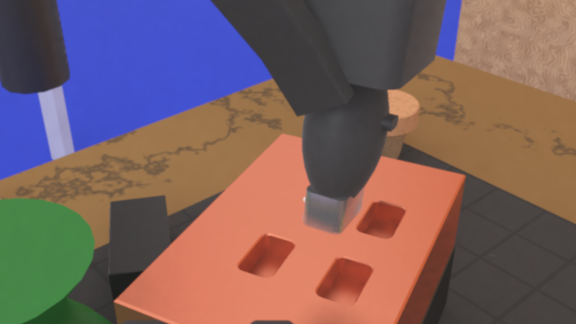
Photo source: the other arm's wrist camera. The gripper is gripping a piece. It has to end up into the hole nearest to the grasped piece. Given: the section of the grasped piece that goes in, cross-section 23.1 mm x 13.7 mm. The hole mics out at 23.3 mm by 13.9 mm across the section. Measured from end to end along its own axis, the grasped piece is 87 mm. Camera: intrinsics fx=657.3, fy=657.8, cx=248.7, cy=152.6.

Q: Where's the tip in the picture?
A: [332, 216]
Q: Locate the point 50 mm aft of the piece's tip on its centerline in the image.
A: [354, 71]
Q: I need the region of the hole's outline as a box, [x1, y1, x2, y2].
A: [313, 254, 374, 306]
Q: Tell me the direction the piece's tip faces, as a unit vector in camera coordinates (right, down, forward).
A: [-0.08, 0.91, 0.40]
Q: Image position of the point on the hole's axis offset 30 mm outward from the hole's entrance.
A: [349, 210]
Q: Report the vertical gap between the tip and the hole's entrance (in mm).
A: 28 mm
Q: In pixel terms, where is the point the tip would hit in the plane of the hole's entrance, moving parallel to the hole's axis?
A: [329, 281]
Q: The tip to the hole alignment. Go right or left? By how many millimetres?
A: Right, 5 mm
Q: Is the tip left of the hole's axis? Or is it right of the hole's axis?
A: Left
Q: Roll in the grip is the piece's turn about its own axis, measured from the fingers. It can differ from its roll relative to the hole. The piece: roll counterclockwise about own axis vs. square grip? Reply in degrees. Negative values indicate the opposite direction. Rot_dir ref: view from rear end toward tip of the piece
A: -1
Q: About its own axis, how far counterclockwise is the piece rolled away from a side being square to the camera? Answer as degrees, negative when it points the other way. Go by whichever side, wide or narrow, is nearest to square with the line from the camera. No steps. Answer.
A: -17
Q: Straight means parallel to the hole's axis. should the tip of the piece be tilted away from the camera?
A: yes
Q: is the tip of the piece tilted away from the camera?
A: no
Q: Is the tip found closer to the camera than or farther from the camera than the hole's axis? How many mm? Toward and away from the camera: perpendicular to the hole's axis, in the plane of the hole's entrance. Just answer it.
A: Closer, 2 mm
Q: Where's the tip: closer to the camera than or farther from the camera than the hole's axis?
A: Closer
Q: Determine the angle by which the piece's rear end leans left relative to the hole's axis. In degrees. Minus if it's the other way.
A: -5
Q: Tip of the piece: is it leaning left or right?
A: Left.
